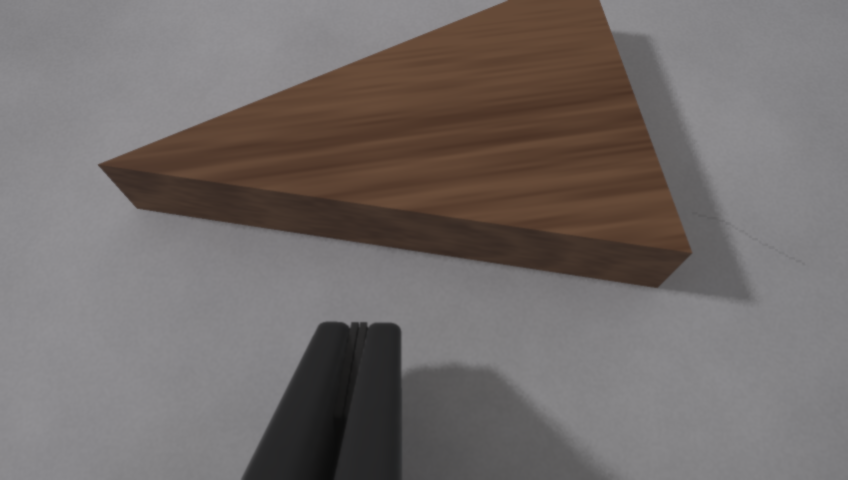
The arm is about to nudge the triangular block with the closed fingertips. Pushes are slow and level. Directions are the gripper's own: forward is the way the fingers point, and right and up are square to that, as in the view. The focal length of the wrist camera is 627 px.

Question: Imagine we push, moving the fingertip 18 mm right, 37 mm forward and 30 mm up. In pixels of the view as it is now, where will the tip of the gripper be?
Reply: (459, 139)

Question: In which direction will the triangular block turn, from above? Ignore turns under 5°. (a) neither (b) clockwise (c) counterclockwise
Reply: a
